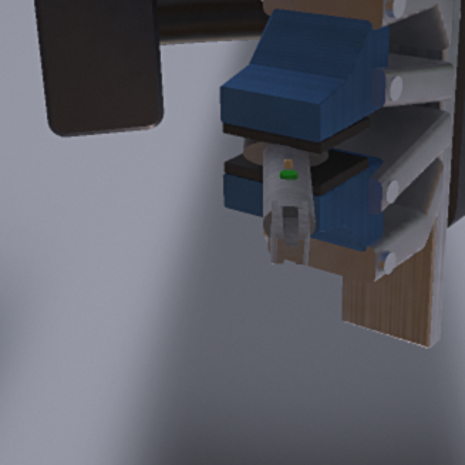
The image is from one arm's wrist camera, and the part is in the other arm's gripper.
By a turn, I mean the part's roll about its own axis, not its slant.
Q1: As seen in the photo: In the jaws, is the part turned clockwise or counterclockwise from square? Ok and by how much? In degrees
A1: Clockwise, 4 deg
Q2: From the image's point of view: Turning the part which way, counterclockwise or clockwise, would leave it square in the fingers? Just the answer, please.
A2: Counterclockwise
